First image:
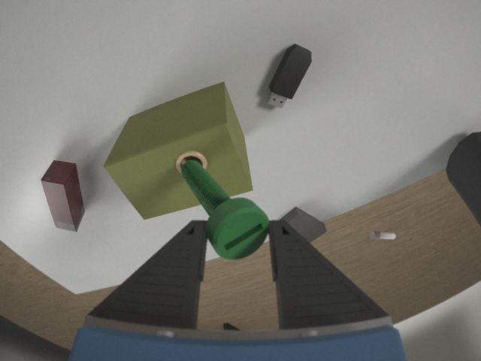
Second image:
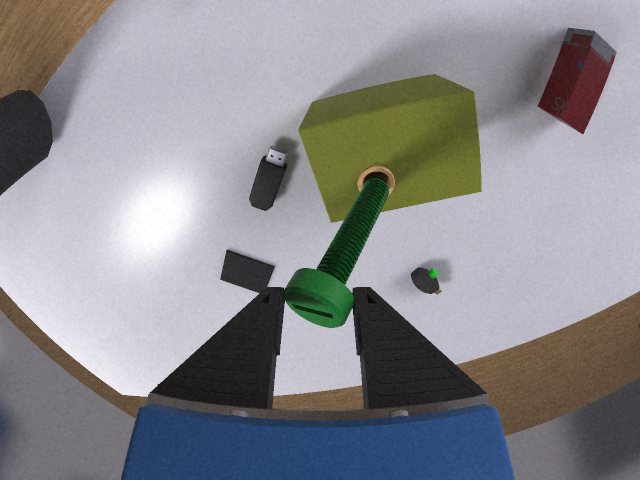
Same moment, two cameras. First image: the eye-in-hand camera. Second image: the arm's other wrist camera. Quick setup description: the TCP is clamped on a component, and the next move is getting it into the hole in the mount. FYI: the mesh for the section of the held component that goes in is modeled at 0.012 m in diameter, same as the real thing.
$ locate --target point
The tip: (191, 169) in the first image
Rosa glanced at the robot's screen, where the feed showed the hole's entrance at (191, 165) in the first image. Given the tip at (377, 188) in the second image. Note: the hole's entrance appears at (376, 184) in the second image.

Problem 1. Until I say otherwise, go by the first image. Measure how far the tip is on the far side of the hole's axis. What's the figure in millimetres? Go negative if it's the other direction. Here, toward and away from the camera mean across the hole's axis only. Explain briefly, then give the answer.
The first image: tip at (191, 169), hole at (191, 165)
The second image: tip at (377, 188), hole at (376, 184)
Let g be the gap along the axis, d the offset away from the first image's camera, and s the offset to the right in the first image
s ≈ 0.0 mm
In the first image it looks 2.5 mm out along the axis: 0.61 g + 0.79 d = 2.5
In the second image it looks 1.8 mm out along the axis: 0.46 g - 0.8 d - 0.4 s = 1.8
Solving: g = 4.0 mm, d = 0.1 mm
Answer: 0.1
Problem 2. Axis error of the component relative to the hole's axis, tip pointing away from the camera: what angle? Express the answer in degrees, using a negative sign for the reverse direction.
18
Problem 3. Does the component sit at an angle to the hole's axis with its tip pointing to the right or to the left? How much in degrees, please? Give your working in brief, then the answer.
Tip at (191, 169)
50 mm back along its center line: (226, 215)
If it were straight, that would be at (184, 243)
The difference has a component of 38.8 px to the right
At about 2.44 px/mm, that's 38.8 / 2.44 = 15.9 mm
Its back end leans asin(15.9 / 50) = 19° that way, so its tip points to the left
Answer: left, 19°
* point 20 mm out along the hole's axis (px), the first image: (188, 189)
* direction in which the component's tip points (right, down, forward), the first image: [-0.43, -0.39, 0.81]
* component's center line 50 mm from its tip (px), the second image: (331, 274)
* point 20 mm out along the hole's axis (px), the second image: (380, 206)
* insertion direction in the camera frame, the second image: [0.07, -0.60, 0.79]
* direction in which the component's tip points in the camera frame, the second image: [0.43, -0.71, 0.56]
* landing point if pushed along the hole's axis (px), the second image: (376, 184)
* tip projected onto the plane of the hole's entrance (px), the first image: (191, 165)
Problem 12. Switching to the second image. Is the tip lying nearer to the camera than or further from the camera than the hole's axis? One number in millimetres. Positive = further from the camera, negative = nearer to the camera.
0.0
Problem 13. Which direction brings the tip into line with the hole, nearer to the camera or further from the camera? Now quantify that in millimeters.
0.0 mm
